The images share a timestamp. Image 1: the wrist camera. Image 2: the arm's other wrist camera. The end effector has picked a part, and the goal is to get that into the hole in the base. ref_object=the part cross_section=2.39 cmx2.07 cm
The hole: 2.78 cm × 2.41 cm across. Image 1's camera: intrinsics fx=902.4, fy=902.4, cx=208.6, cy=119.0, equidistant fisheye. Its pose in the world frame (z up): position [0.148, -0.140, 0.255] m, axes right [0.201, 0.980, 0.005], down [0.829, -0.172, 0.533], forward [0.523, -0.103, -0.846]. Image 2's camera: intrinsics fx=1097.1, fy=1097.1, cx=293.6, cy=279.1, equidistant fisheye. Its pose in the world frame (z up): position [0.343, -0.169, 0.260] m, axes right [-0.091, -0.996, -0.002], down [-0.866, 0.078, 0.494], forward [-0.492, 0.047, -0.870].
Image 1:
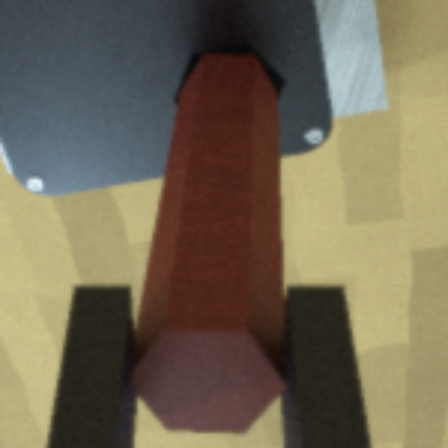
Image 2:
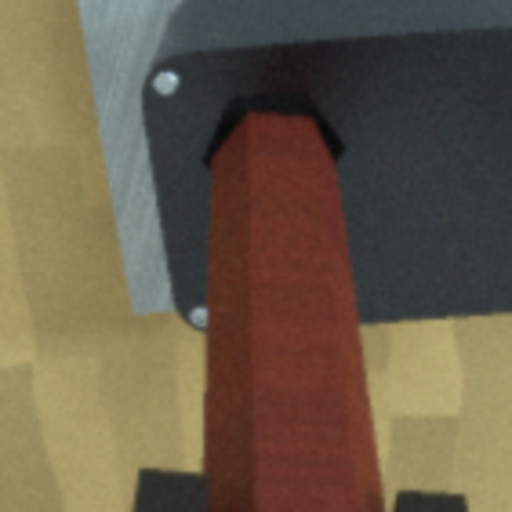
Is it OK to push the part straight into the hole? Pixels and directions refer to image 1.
Not yet. Swing the part's rear end 3° to the right and 6° away from the viewer, pivoting on its tip. Roll it 12° anticlockwise, as seen from its rear end. Then slide it straight in.

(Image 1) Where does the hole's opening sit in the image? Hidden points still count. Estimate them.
(229, 91)

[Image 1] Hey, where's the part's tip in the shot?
(228, 94)

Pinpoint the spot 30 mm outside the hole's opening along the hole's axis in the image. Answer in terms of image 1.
(233, 161)

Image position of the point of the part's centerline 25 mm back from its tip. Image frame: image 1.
(225, 141)

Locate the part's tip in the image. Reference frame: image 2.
(274, 163)

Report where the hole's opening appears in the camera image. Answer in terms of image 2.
(273, 153)

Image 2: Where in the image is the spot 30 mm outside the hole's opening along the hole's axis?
(270, 222)

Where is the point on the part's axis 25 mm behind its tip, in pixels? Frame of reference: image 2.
(278, 234)

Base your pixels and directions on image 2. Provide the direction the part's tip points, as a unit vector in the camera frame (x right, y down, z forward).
[-0.04, -0.58, 0.81]

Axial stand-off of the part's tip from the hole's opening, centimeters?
0.3 cm

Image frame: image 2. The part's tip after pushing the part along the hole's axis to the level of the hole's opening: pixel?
(274, 157)

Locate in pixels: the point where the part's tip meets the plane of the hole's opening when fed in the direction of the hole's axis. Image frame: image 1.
(228, 88)

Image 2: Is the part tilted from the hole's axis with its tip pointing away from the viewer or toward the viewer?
toward

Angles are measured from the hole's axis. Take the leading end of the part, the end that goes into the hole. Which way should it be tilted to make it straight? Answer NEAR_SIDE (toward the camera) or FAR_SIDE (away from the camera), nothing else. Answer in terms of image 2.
FAR_SIDE

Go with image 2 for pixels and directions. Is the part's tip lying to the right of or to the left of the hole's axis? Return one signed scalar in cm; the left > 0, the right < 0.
0.0
